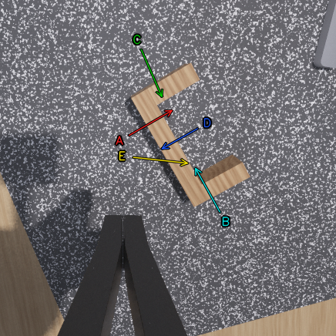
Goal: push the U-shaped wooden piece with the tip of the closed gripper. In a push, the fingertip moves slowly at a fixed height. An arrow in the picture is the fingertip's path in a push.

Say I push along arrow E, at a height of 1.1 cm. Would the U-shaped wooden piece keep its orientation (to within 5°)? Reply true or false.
false
